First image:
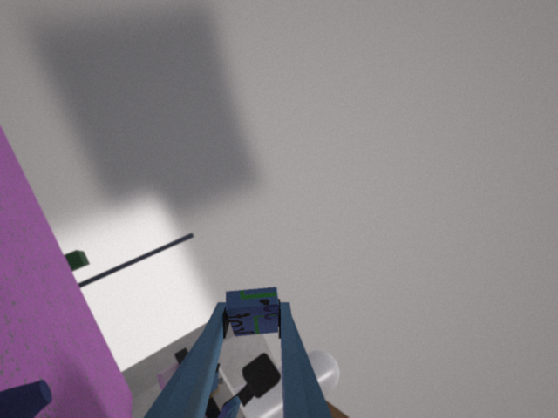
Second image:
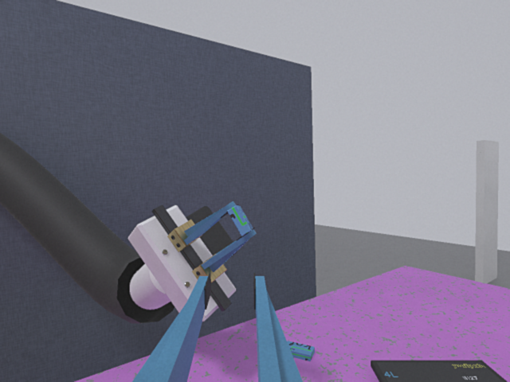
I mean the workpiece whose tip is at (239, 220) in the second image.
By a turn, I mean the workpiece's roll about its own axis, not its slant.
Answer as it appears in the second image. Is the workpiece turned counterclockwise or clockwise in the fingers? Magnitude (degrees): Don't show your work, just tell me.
clockwise, 6 degrees
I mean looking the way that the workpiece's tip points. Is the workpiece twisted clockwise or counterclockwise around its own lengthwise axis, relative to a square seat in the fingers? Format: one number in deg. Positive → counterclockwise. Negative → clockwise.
6
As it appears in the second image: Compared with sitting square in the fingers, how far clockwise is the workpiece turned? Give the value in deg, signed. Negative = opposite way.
6
